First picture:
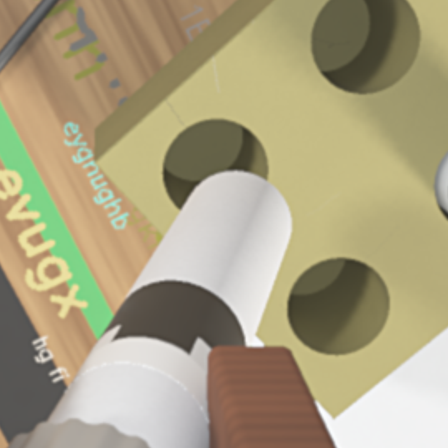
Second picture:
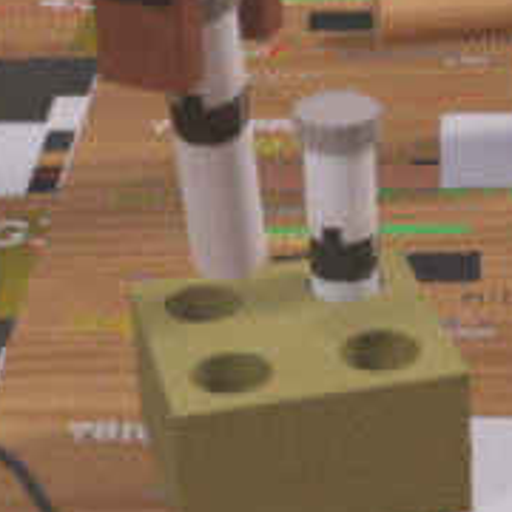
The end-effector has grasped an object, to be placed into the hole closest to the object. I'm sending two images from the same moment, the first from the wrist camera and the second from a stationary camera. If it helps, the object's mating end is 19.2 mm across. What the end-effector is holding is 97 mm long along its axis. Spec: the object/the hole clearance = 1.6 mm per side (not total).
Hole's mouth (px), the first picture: [215, 171]
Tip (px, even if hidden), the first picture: [238, 220]
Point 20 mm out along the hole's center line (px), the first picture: [226, 192]
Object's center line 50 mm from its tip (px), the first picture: [175, 349]
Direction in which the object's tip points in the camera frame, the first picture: [0.29, -0.35, 0.89]
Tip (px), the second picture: [229, 255]
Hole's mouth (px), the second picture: [231, 372]
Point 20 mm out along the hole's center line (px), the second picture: [226, 306]
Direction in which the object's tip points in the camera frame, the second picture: [0.10, 0.71, 0.70]
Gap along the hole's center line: 35.1 mm
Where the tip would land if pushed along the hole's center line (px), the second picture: [237, 373]
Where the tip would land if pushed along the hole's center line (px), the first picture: [217, 179]
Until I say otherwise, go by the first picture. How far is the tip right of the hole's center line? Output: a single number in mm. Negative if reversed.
0.6
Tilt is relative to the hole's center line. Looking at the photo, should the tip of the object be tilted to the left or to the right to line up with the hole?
To the left.
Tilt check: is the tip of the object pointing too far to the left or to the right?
right
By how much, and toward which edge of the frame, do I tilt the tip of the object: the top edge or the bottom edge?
7.6° toward the bottom edge
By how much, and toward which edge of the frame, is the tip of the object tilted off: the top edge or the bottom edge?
7.6° toward the top edge
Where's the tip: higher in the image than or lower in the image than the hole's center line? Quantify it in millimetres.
Lower, 1.8 mm
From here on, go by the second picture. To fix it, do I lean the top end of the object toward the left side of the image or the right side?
Right side
